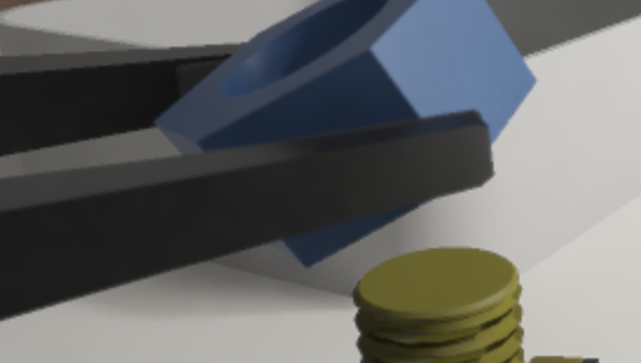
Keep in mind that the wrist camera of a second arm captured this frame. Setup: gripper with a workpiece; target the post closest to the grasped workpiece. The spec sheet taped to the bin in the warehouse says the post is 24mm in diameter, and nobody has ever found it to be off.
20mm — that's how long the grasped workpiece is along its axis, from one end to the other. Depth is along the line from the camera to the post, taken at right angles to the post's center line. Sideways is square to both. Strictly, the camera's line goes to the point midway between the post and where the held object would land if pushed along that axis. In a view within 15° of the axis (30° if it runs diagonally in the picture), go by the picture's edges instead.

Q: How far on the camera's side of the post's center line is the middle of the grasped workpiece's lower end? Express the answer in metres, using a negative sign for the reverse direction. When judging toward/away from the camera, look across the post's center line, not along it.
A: +0.001
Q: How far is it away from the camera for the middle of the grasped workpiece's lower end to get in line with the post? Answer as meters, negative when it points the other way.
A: +0.001
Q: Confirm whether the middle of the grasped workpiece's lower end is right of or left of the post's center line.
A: left
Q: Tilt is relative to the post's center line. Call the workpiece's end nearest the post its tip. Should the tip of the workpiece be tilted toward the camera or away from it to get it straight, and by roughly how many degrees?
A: Toward the camera, 4°
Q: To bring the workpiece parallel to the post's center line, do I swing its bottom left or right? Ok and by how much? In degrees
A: left, 29°
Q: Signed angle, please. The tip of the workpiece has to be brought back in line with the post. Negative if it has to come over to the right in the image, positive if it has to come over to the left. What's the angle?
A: 29°
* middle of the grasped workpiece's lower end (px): (397, 158)
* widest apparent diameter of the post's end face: 156 px
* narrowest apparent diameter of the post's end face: 63 px
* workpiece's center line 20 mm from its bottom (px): (308, 42)
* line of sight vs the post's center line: 65°
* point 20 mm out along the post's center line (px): (429, 148)
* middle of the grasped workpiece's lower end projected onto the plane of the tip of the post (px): (407, 283)
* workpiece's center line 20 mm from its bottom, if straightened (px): (387, 18)
